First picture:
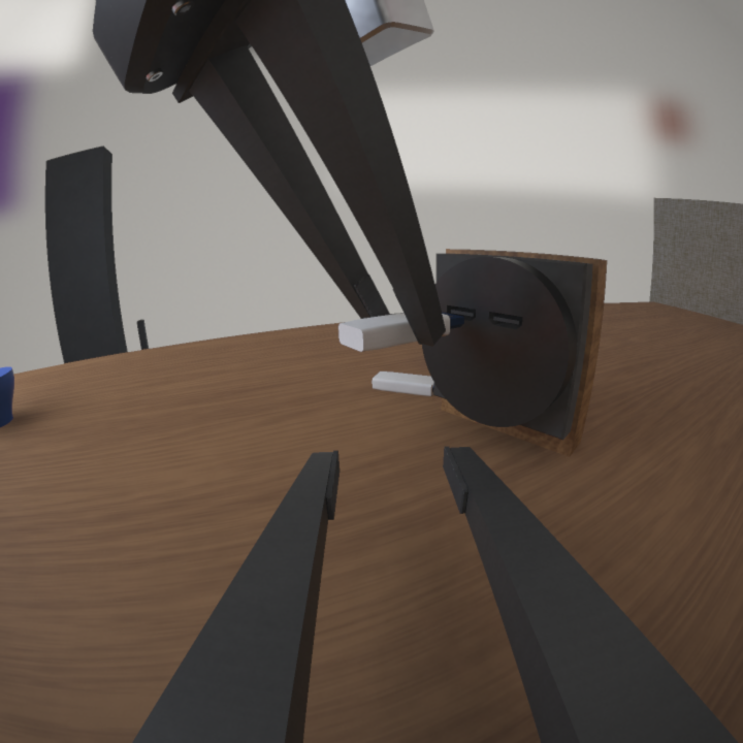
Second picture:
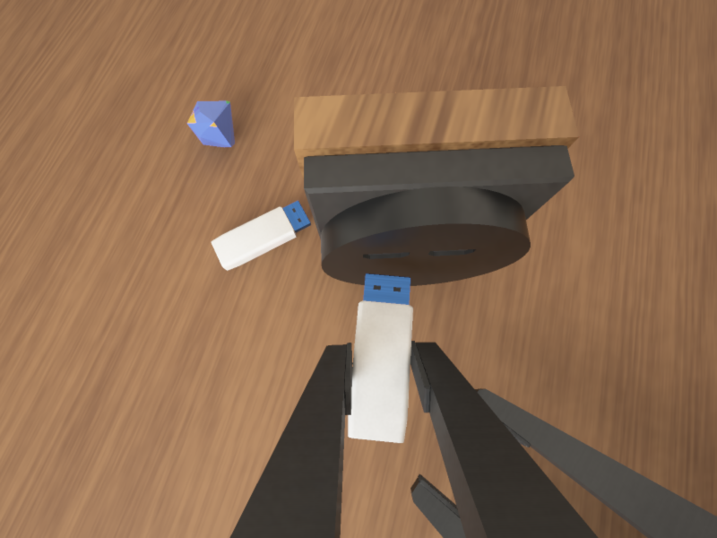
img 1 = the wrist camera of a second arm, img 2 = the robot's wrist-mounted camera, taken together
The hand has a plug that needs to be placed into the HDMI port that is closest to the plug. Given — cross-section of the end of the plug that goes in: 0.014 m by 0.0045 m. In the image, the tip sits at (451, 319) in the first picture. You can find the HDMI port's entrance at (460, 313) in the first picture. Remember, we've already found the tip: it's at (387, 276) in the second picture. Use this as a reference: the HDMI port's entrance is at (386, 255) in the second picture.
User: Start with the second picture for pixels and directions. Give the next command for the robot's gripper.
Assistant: Tilt the plug's tail end 8° right, pivoting on its tip. Shift the plug 1.8 mm towards the camera. Then slide it straight in.
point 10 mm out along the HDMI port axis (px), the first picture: (446, 316)
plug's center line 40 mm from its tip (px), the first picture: (367, 333)
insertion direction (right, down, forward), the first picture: [0.75, -0.23, 0.62]
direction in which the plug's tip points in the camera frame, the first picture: [0.83, -0.20, 0.52]
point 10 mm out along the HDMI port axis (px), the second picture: (388, 286)
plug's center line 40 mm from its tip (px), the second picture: (377, 412)
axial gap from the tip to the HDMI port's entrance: 6.4 mm
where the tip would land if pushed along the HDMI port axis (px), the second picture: (386, 257)
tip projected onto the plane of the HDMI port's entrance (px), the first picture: (460, 317)
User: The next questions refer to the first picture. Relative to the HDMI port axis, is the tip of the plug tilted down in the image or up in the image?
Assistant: down
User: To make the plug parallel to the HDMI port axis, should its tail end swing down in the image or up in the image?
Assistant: down
